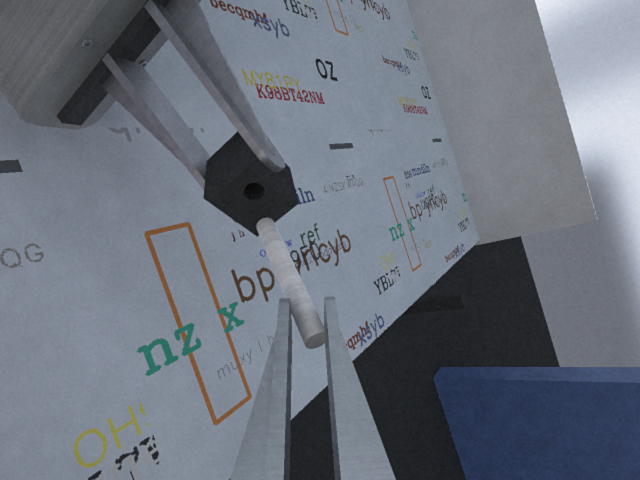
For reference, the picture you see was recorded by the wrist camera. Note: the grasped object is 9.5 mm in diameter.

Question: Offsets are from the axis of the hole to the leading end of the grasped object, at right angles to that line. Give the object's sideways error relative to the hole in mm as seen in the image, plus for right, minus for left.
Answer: +3.6 mm
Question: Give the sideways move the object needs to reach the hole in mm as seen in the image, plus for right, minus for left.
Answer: -3.6 mm
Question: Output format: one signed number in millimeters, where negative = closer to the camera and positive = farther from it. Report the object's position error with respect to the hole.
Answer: 20.1
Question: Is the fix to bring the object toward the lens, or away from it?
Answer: Toward the lens, 20.1 mm.
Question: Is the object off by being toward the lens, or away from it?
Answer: Away from the lens, 20.1 mm.
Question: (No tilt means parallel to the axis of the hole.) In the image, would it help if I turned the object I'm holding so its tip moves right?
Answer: Yes
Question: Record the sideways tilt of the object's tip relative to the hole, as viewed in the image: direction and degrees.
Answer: Left, 11°
